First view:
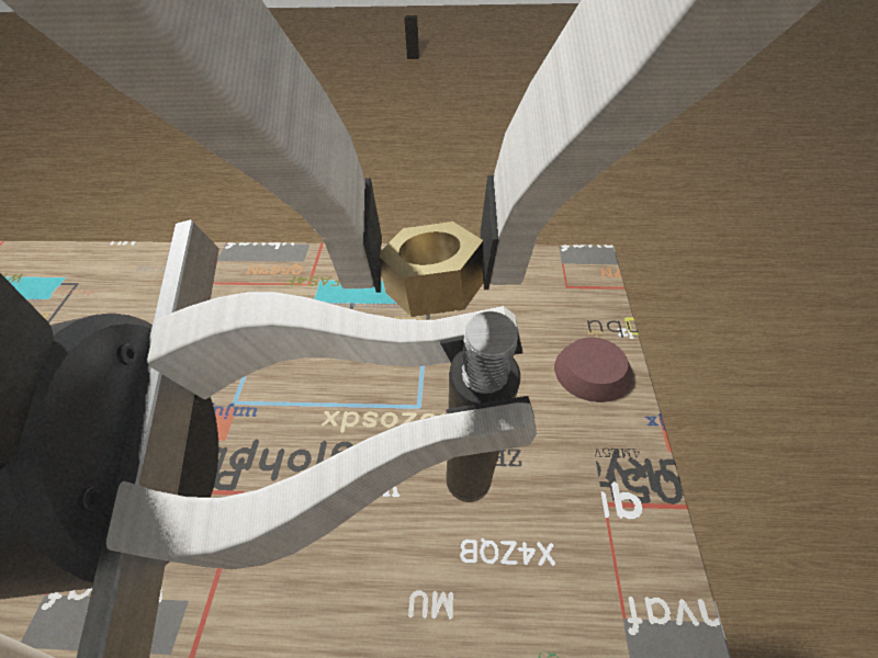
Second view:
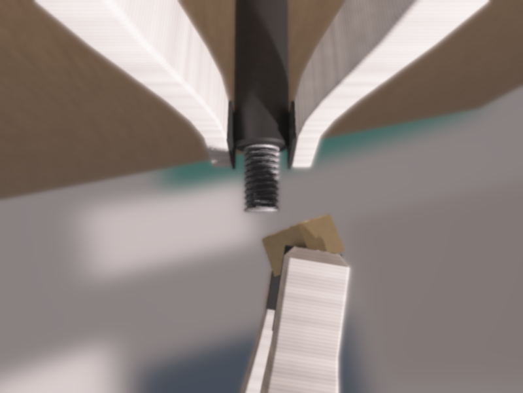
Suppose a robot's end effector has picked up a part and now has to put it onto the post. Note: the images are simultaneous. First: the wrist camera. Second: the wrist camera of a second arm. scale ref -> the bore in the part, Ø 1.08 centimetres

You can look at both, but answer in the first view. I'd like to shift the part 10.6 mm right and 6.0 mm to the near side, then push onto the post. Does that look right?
Not yet. Swing the part's rear end 8° right and 19° to the near side, pivoting on its leading end. Then make that move, and guide it straight on.
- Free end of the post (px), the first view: x=491, y=332
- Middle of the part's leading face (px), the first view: x=435, y=287
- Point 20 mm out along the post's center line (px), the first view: x=501, y=265
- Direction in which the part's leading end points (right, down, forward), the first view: [0.13, 0.76, 0.64]
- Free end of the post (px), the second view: x=261, y=211
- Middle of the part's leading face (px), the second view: x=294, y=228
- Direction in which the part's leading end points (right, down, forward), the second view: [-0.34, -0.92, 0.20]
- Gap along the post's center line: 4.5 mm
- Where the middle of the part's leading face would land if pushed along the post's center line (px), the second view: x=293, y=209
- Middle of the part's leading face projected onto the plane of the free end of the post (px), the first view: x=436, y=301
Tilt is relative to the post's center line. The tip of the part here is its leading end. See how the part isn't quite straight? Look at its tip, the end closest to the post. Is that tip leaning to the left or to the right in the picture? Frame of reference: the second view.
Left
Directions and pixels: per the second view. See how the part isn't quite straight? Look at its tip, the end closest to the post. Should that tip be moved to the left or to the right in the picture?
Right
